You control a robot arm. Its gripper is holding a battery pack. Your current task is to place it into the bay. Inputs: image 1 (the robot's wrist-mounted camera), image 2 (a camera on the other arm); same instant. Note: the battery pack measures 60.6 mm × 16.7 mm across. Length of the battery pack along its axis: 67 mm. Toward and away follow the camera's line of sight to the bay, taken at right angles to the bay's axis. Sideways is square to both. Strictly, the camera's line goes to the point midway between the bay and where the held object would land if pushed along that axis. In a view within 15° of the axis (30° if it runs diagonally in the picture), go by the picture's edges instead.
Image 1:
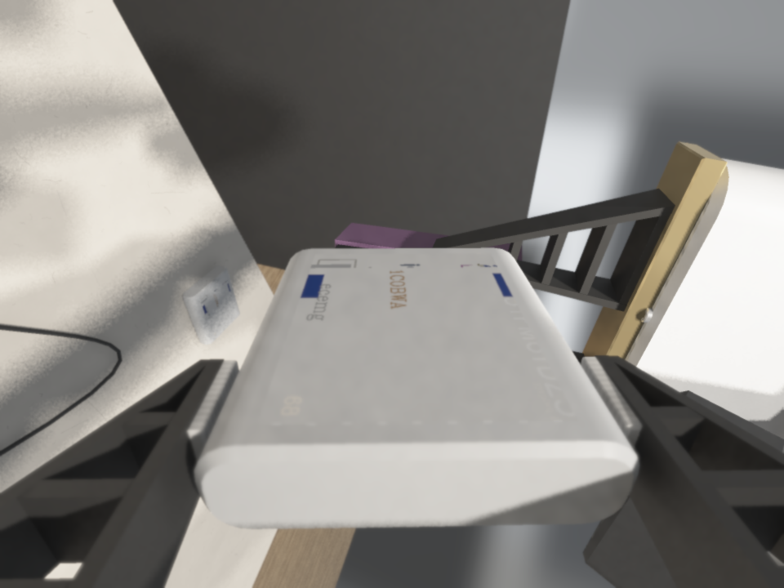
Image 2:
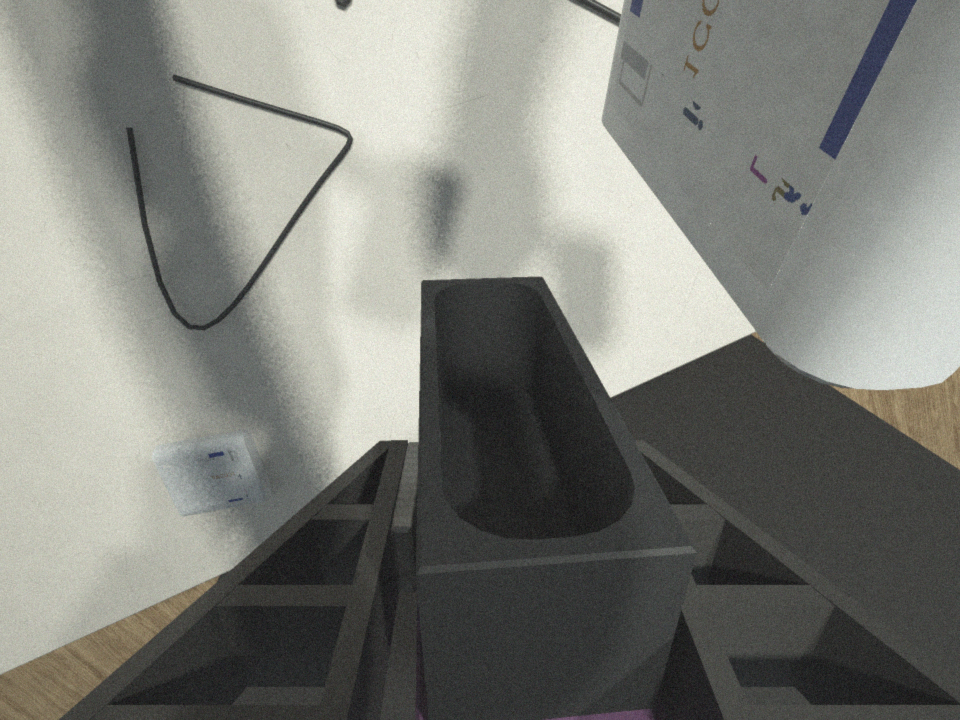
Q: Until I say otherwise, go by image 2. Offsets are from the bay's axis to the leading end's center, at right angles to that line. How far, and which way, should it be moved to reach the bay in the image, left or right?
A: 24.8 mm left
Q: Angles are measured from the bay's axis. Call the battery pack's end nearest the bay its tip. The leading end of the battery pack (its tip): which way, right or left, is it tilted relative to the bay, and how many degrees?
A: Left, 6°
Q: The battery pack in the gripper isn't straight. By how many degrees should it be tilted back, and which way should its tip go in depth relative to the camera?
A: 14°, tip toward the camera
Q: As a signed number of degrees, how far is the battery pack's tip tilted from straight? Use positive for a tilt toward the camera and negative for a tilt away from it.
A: -14°
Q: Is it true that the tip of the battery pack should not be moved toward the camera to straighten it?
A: No
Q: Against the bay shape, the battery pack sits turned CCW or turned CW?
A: CCW
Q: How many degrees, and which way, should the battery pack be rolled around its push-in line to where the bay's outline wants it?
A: 2° clockwise.
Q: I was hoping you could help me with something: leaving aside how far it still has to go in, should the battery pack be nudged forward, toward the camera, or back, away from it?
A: forward
